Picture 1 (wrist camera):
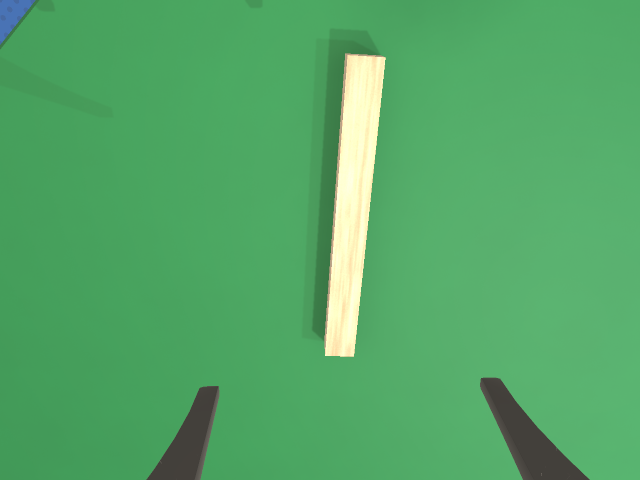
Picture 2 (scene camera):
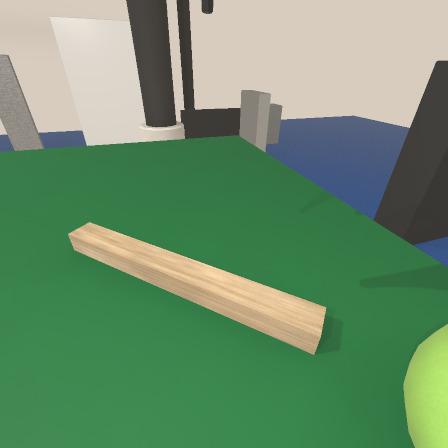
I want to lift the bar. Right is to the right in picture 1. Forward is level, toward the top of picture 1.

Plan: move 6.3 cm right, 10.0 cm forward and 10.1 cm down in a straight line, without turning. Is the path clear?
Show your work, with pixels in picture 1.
Path of the gripper's tip: (350, 385) to (484, 32)
Height above the table: 14.3 cm to 4.2 cm
Nothing is in the way.
Answer: Yes.
